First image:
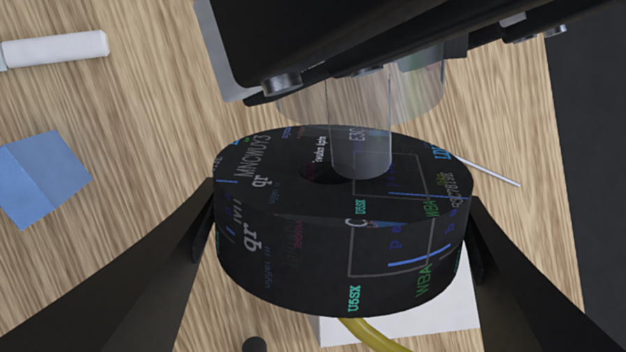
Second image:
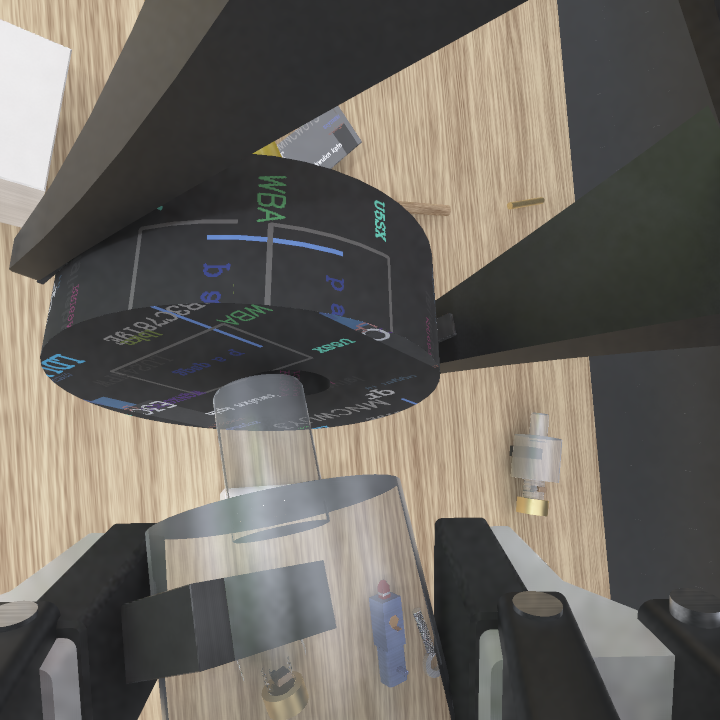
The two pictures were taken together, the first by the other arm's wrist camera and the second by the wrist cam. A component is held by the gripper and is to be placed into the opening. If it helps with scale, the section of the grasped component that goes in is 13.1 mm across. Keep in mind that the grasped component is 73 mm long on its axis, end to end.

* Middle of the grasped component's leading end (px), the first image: (361, 164)
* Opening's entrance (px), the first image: (327, 172)
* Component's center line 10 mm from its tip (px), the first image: (359, 123)
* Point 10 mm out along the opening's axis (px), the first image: (329, 130)
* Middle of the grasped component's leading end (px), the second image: (257, 390)
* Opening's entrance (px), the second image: (288, 383)
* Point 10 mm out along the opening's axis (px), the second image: (287, 446)
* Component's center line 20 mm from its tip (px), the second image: (281, 528)
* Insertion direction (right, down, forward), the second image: [-0.02, -0.94, 0.35]
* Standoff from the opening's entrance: 3.1 mm
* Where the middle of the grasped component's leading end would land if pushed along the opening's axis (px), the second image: (258, 370)
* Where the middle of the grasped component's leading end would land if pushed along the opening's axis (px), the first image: (360, 177)
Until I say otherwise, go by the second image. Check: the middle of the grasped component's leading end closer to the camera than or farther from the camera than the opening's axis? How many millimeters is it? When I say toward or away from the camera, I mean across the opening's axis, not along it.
6.1 mm closer
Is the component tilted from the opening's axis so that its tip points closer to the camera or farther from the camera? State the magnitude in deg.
2° farther
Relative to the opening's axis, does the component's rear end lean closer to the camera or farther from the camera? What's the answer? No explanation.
Closer
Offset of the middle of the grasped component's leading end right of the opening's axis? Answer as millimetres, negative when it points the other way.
-4.6
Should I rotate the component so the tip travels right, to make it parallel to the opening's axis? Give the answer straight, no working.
Yes
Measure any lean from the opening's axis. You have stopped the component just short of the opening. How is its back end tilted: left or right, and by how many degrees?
Right, 12°
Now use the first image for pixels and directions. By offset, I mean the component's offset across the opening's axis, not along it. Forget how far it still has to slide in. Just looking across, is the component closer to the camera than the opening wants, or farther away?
closer
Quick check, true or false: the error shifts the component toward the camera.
True
